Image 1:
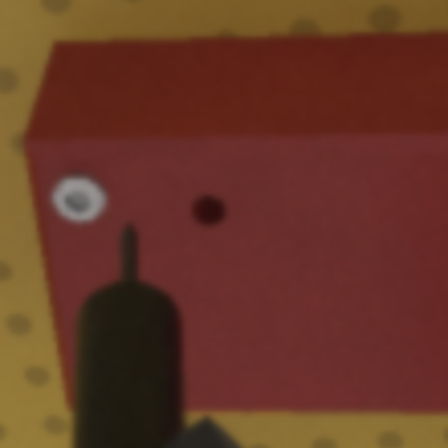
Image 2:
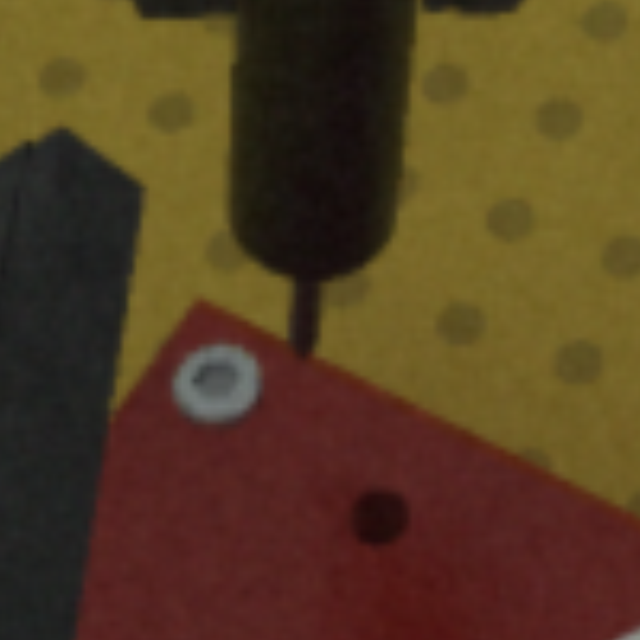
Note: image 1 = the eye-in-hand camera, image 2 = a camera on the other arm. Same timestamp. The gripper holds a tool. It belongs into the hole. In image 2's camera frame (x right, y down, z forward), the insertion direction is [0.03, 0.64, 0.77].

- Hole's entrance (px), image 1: (208, 210)
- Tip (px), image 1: (129, 222)
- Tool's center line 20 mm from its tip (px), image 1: (129, 339)
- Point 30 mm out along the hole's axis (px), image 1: (177, 406)
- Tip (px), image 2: (302, 359)
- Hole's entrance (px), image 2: (379, 517)
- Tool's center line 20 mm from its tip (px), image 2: (314, 185)
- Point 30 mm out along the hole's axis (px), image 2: (321, 258)
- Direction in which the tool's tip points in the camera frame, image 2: [-0.12, 0.63, 0.77]
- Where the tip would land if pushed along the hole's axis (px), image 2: (316, 417)
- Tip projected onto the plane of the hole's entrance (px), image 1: (138, 181)

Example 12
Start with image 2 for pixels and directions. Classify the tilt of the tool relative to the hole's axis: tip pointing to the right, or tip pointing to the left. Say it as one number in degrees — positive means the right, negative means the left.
-8

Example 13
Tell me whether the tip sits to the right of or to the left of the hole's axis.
Left

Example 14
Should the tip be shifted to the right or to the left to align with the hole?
Right

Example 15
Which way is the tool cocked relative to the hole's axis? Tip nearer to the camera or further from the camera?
Further

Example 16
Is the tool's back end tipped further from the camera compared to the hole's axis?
No

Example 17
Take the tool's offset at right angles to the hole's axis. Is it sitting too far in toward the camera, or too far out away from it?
Too far out away from it

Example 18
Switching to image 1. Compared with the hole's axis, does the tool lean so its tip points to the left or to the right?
Left

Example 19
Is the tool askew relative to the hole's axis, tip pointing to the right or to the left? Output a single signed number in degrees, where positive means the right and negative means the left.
-7
